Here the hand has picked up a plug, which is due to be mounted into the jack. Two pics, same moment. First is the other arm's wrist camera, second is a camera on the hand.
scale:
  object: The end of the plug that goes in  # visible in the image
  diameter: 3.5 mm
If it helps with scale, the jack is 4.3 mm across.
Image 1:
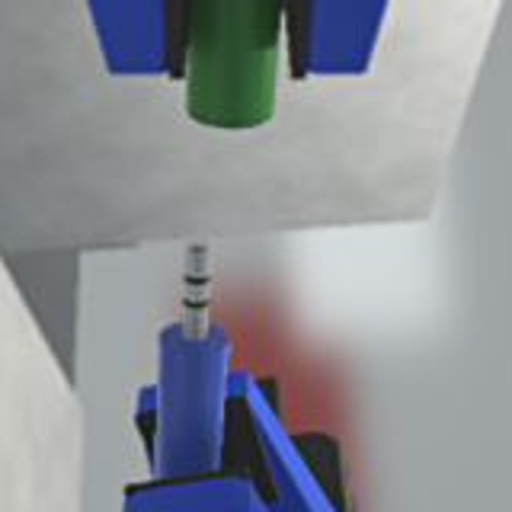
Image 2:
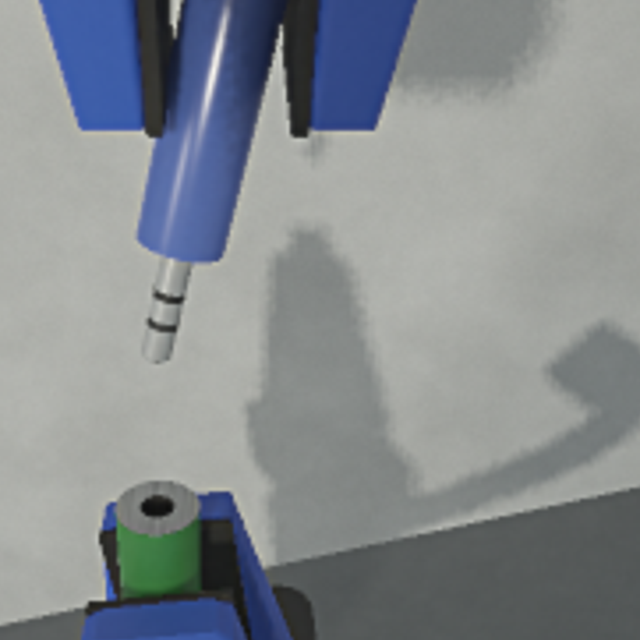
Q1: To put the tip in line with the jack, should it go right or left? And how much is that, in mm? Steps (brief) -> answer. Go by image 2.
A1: Tip at (155, 357), jack at (157, 506)
Gap along the axis ≈ 18.7 mm
Pushed straight in, it lands at (160, 489)
Its miss has a component of 4.0 px right
Scale that way ≈ 8.2 px/mm
Offset = 4.0 / 8.2 = 0.5 mm
Final answer: 0.5 mm left
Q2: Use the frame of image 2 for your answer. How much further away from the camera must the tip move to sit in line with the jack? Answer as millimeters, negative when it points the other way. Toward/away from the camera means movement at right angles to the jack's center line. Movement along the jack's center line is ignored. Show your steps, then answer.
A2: Image 2: tip at (155, 357), jack at (157, 506)
Image 1: tip at (198, 242), jack at (230, 109)
Let g be the gap along the axis, d the offset away from image 2's camera, and s the offset to the right in image 2
s ≈ 0.5 mm
In image 2 it looks 16.5 mm out along the axis: 0.77 g + 0.63 d = 16.5
In image 1 it looks -3.3 mm across the axis (right is positive): -1.0 d - 0.08 s = -3.3
Solving: g = 18.8 mm, d = 3.3 mm
Final answer: -3.3
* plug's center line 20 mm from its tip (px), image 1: (192, 375)
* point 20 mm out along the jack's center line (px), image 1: (223, 251)
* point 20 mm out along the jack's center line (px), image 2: (151, 362)
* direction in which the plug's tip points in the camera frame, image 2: [-0.23, 0.87, 0.45]
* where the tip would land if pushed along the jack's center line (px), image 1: (201, 108)
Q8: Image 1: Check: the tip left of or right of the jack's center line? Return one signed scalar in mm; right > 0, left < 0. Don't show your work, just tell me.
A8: -3.3
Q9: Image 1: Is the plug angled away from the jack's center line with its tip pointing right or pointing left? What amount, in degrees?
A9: 1° right
